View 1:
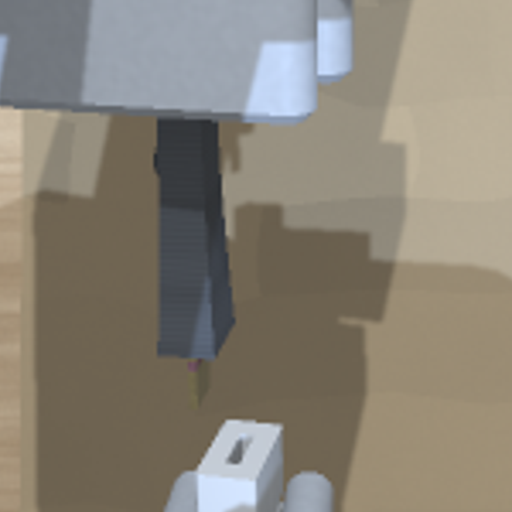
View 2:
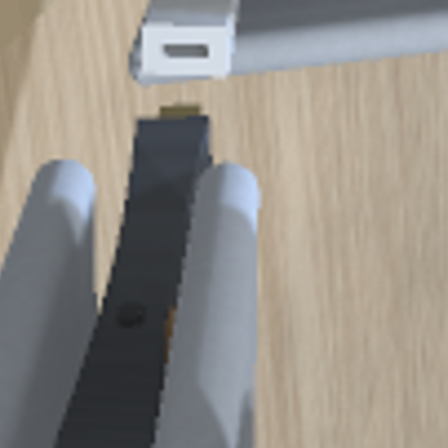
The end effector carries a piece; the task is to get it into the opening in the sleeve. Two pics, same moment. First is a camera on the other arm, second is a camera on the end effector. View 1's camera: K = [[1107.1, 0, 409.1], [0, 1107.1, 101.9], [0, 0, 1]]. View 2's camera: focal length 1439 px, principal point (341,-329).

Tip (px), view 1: (200,397)
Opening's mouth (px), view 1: (240,448)
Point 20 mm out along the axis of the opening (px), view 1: (233,211)
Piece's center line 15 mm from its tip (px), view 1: (192,218)
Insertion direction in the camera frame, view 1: [-0.02, 0.96, 0.28]
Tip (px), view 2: (181,108)
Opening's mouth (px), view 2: (185,50)
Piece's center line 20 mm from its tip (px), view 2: (150,255)
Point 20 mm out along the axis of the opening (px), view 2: (158,181)
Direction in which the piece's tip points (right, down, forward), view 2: [0.00, -0.23, 0.97]
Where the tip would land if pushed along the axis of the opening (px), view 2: (185,83)
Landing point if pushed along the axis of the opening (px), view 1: (202,444)
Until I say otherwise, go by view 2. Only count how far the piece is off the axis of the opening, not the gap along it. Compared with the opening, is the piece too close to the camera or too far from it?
Too far
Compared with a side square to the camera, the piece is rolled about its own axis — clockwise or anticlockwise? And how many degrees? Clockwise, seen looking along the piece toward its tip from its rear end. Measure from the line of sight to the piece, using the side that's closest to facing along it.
Hard to tell from this view: somewhere between 11 deg clockwise and 18 deg anticlockwise. I'd look again from closer, or from another side.
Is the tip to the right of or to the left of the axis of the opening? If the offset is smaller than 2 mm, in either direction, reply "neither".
neither
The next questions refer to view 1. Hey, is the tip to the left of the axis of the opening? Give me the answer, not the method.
Yes
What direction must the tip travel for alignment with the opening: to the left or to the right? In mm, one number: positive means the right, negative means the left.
3.0
